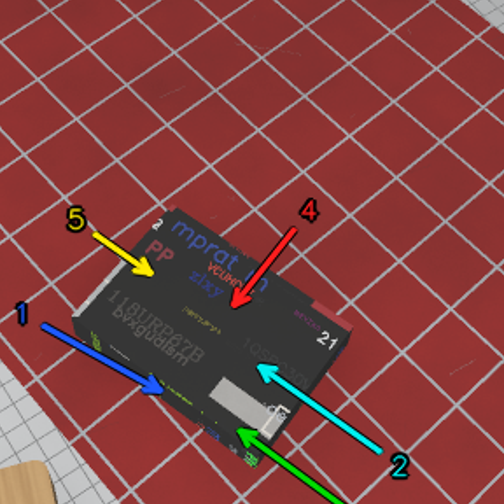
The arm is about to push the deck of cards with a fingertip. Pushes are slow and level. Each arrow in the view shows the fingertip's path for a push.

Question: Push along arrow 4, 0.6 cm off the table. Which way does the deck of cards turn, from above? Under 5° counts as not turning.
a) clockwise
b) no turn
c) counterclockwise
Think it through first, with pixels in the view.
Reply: The push goes from (293, 229) to (234, 304).
In the view, it goes mostly down.
The center of mass is at (212, 330).
The push's line passes through the center of mass.
Pushing down, through the center of mass, slides it with almost no turn.
Answer: b
